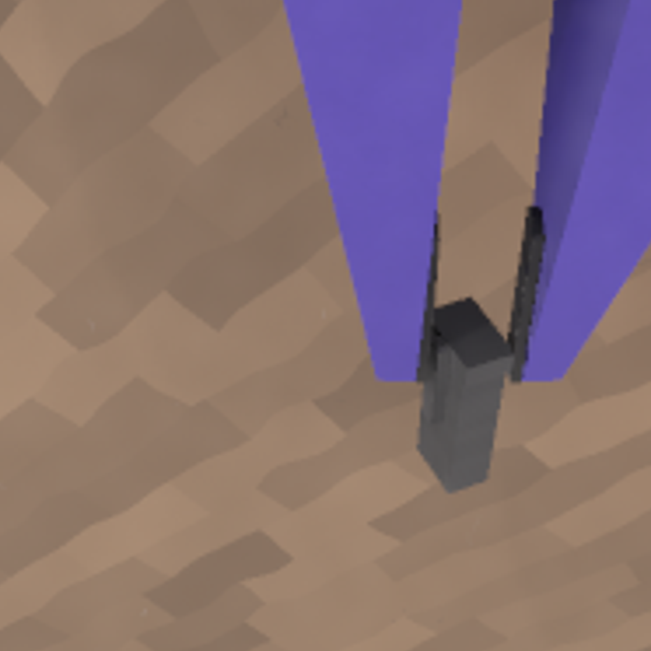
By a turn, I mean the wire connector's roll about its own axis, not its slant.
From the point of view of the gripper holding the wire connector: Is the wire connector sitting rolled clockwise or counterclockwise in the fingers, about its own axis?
counterclockwise
